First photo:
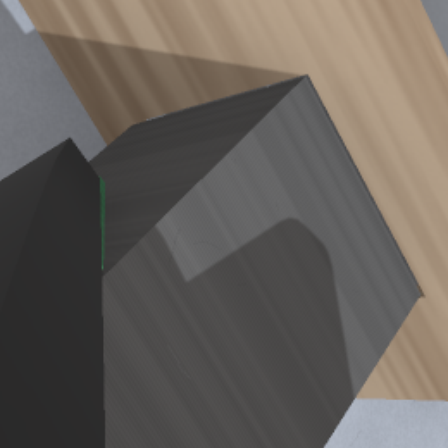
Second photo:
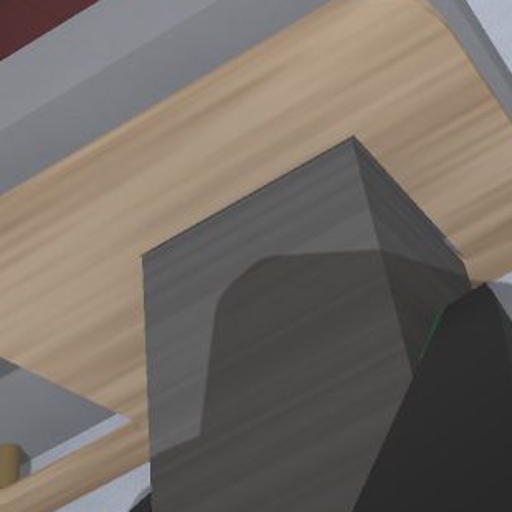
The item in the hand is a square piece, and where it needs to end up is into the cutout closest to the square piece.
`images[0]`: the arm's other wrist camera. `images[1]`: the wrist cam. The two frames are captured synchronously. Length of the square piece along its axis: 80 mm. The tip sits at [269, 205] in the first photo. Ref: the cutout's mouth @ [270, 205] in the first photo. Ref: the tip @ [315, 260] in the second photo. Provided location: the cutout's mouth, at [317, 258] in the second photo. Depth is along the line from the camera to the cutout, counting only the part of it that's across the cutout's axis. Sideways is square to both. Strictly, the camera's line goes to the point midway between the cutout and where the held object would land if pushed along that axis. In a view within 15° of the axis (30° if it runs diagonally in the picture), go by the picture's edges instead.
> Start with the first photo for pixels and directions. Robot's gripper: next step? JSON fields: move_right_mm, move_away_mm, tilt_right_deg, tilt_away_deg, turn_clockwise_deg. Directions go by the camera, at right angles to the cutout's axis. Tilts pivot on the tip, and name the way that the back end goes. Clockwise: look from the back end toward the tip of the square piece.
{"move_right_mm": 0.2, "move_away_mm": 0.1, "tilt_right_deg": 0, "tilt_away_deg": 0, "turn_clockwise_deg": 0}

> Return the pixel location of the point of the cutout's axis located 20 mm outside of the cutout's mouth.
[200, 283]

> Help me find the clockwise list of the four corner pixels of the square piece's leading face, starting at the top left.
[132, 124], [305, 76], [421, 294], [240, 305]

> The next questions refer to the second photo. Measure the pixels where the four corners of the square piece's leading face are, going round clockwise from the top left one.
[142, 257], [351, 139], [464, 262], [287, 356]

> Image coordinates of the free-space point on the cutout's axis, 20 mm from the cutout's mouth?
[335, 353]

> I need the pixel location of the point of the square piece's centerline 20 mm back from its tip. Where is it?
[334, 355]

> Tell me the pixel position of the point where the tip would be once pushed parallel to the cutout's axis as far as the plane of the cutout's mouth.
[315, 259]

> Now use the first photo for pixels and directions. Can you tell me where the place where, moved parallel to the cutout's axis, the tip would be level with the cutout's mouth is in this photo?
[269, 204]

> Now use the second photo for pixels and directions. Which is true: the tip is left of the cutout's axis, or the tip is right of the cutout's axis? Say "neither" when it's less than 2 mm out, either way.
neither

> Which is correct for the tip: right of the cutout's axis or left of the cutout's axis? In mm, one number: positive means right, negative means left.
-0.2
